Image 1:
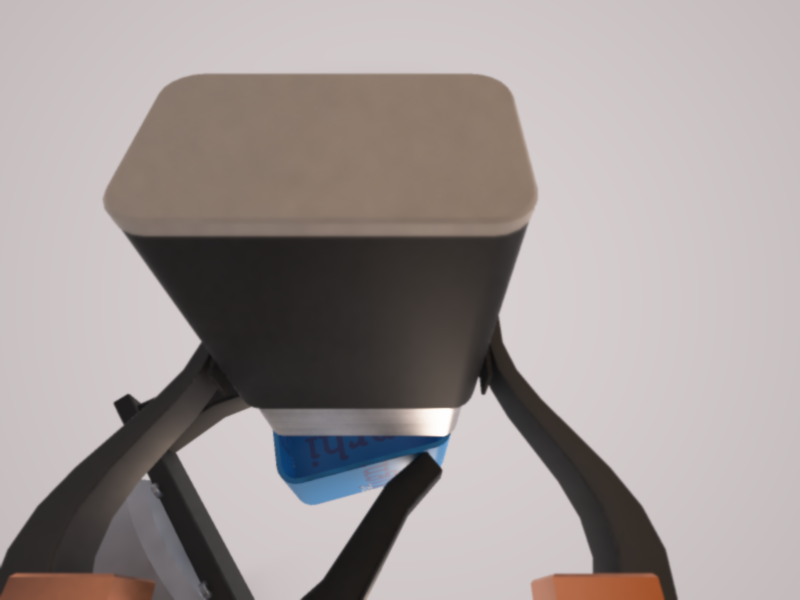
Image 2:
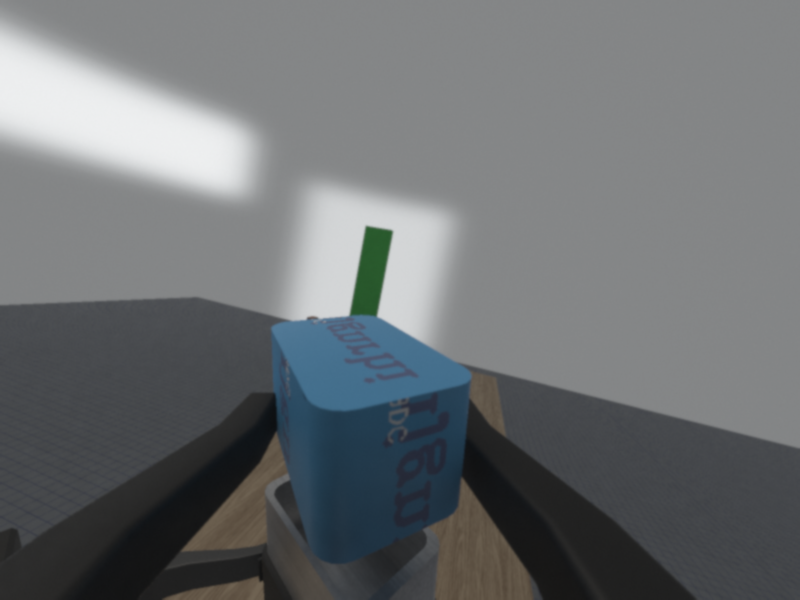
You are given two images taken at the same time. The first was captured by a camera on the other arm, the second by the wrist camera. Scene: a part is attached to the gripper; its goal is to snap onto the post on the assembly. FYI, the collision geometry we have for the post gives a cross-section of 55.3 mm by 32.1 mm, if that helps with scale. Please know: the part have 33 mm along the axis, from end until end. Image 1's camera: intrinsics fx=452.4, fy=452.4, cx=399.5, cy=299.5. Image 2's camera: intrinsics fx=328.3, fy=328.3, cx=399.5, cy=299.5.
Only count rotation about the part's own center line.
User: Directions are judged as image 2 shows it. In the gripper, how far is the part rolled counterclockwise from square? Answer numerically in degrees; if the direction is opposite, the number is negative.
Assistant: 25

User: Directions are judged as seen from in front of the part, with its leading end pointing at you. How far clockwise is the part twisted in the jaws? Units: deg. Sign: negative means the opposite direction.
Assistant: 25

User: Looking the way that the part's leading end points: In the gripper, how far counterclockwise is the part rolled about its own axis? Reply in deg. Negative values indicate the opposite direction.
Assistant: 25
